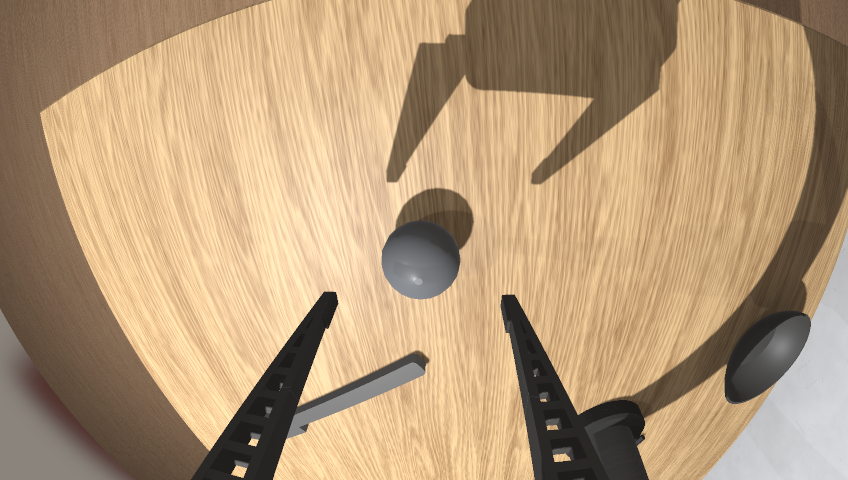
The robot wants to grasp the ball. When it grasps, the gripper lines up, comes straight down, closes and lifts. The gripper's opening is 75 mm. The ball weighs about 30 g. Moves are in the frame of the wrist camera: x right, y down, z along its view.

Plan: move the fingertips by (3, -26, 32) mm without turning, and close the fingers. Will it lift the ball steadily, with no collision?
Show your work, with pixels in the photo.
Open fingertips: (355, 241) and (493, 242)
Their height above the table: 32 mm
Way in: clear.
The fingers overlap it by 9 mm from their tips.
They meet a corner or a slope.
That's too steep for friction to hold.
Answer: No.

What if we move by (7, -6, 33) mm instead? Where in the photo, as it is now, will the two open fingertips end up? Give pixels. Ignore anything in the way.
(362, 278) and (500, 279)

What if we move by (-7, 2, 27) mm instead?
(336, 293) and (476, 296)

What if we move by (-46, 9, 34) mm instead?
(276, 301) and (403, 307)

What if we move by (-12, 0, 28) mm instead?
(327, 289) and (467, 292)
